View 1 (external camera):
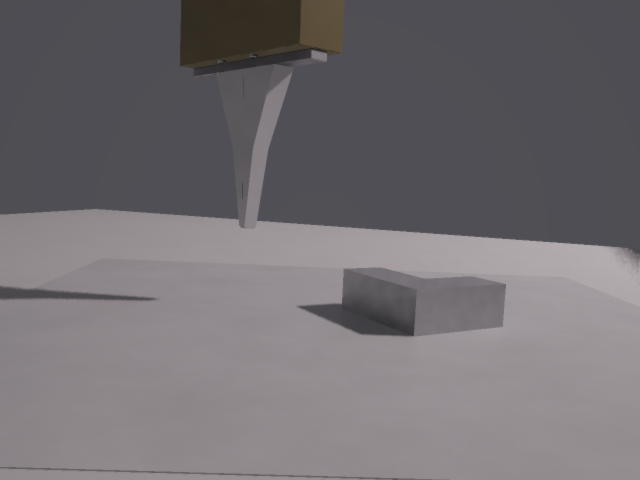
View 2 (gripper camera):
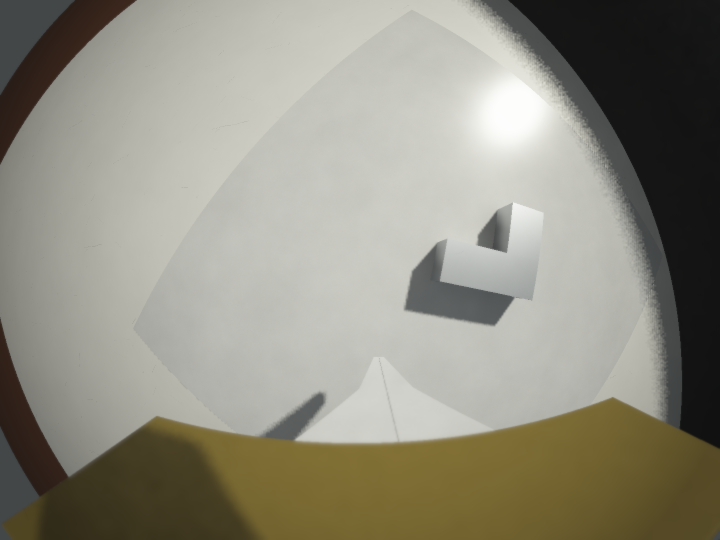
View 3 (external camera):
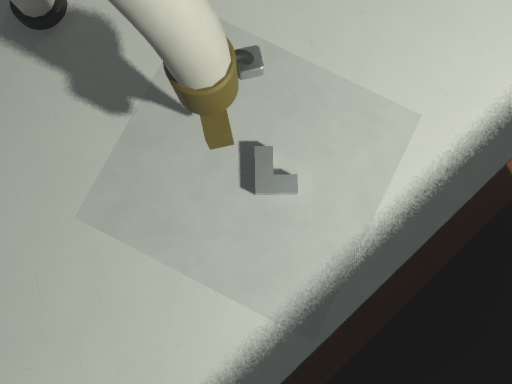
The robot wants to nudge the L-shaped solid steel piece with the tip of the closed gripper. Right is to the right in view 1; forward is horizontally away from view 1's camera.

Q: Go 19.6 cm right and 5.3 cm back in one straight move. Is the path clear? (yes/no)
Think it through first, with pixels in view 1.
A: Path of the gripper's tip: (247, 228) to (586, 252)
Height above the table: 4.9 cm to 4.9 cm
Nothing is in the way.
Answer: yes
